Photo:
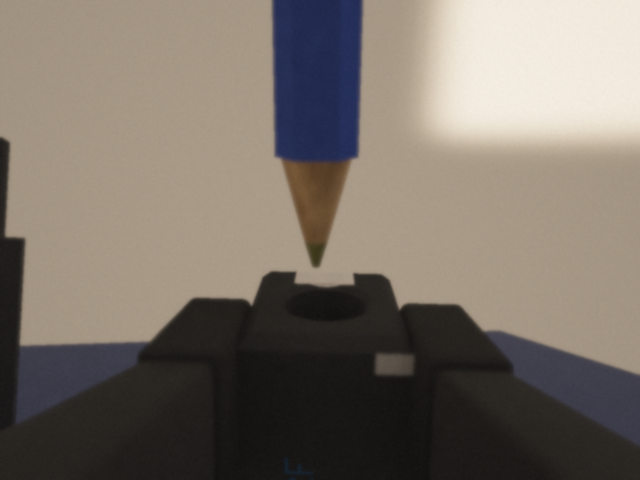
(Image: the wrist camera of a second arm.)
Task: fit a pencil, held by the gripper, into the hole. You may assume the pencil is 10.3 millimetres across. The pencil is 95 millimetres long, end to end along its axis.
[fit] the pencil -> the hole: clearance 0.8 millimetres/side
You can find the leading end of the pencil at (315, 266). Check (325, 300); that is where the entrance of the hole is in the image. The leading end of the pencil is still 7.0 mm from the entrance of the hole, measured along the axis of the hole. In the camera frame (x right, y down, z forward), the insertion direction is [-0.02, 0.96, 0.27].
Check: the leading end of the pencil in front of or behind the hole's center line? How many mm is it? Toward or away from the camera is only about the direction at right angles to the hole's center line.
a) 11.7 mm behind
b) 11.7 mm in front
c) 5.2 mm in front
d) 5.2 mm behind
c

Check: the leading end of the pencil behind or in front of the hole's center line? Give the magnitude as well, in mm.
5.2 mm in front

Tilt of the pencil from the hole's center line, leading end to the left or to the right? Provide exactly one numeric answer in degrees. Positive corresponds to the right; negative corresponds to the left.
1

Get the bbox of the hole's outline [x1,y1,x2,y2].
[284, 284, 366, 318]

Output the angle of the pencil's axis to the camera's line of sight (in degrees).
70

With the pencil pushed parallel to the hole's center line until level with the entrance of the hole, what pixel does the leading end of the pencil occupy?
(315, 315)

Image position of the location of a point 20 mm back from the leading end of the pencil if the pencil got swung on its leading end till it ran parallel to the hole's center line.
(318, 108)
